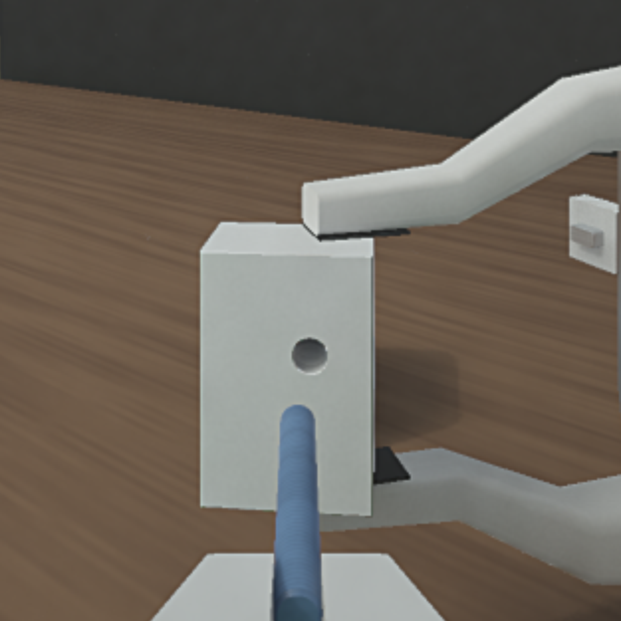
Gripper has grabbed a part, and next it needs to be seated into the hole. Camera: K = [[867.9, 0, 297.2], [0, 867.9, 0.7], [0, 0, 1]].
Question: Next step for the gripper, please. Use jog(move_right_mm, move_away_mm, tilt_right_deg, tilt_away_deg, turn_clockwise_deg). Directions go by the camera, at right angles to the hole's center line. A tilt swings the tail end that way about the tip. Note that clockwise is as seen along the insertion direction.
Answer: jog(-0.1, -3.7, -5, 1, 0)

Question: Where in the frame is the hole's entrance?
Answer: (310, 356)

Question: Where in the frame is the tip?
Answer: (297, 420)

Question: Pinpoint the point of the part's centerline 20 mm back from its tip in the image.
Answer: (297, 512)

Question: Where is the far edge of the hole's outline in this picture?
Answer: (306, 373)

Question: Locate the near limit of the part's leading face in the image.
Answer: (301, 403)

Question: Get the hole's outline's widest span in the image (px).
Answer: 36

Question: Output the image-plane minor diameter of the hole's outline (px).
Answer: 34

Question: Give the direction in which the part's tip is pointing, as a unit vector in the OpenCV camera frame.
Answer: [0.00, 0.00, 1.00]

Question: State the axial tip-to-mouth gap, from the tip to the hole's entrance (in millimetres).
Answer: 11

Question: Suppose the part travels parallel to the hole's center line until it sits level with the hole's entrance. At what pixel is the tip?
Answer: (305, 381)

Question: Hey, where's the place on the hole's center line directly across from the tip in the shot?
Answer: (302, 392)

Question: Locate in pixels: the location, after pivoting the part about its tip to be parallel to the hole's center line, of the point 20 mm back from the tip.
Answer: (279, 512)

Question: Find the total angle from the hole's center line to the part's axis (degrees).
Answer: 5.6
